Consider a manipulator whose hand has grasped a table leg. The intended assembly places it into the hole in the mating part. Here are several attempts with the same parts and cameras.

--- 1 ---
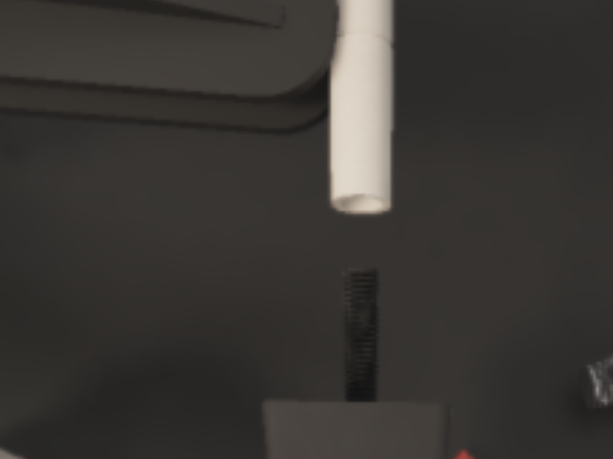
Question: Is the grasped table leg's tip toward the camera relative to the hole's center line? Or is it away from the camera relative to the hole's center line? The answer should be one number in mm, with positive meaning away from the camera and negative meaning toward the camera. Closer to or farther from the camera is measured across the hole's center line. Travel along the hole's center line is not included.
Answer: -0.2

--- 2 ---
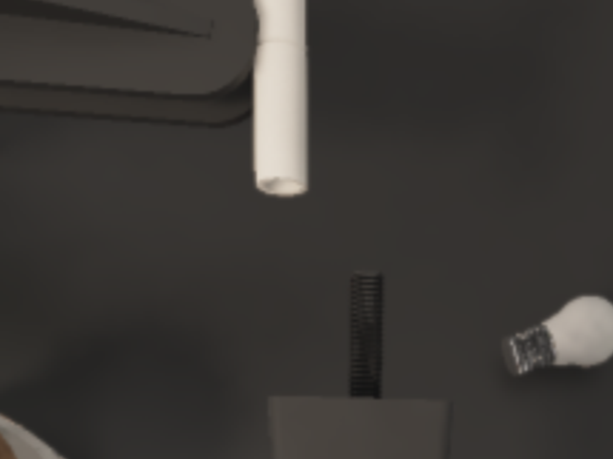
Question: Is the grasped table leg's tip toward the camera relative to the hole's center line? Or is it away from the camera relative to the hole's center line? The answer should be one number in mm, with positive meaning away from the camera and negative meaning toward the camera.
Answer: -27.2

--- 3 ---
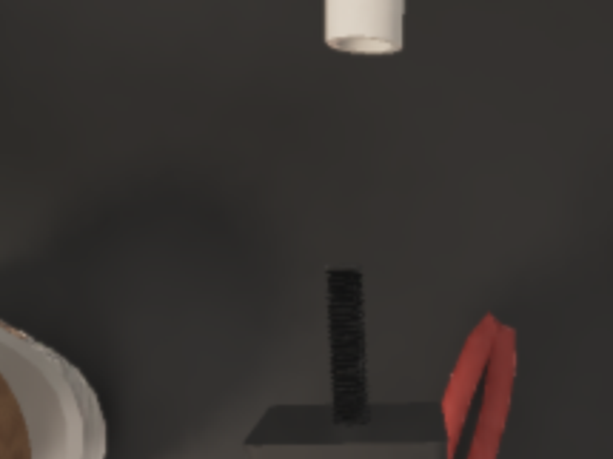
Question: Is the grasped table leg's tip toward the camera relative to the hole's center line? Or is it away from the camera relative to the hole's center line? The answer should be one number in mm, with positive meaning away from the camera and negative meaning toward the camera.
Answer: 3.5

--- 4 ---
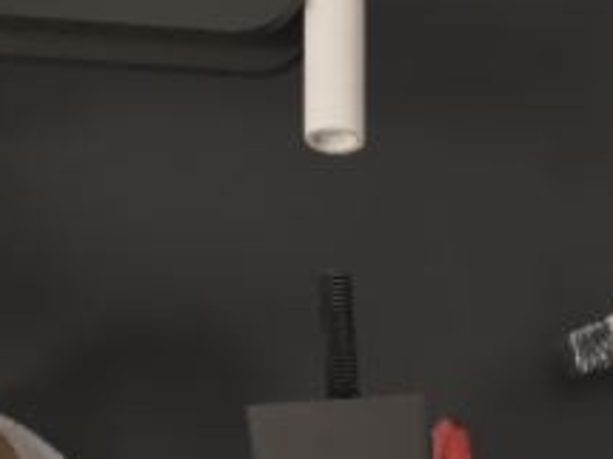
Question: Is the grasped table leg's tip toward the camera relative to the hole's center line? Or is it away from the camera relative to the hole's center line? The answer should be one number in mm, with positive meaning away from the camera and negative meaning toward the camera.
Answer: -1.2

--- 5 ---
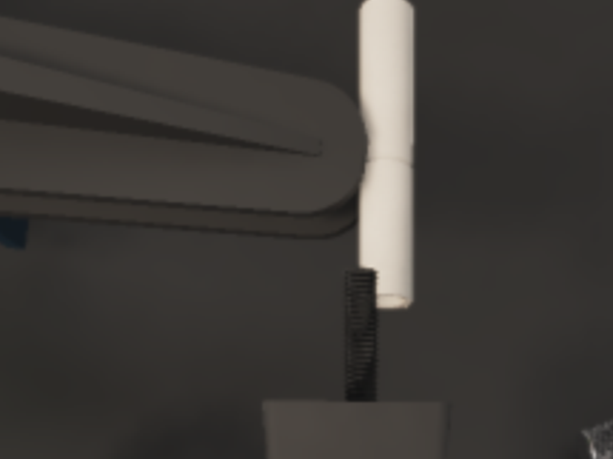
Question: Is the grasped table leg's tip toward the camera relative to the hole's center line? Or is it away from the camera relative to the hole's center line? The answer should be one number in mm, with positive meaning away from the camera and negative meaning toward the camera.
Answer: -20.6

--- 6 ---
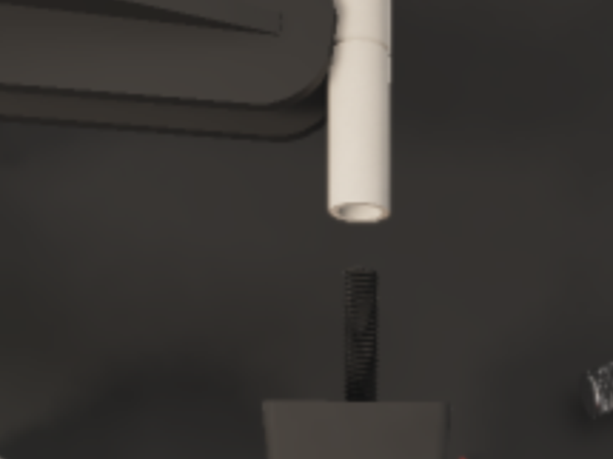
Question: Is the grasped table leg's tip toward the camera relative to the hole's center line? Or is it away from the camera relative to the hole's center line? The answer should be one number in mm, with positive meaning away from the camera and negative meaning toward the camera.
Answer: 1.3
